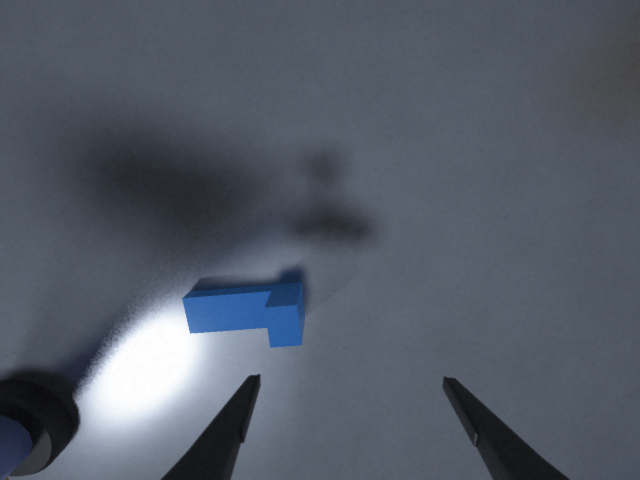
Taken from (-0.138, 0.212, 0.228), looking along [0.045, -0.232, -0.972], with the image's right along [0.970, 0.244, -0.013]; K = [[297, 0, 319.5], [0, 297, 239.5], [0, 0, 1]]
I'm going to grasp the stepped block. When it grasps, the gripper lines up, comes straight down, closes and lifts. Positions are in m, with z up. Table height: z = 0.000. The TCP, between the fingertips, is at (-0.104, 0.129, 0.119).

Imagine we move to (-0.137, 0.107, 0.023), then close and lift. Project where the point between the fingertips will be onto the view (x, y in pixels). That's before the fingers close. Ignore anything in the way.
(290, 307)

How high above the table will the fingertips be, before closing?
0.023 m

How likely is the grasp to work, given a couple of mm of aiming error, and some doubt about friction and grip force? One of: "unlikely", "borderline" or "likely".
likely
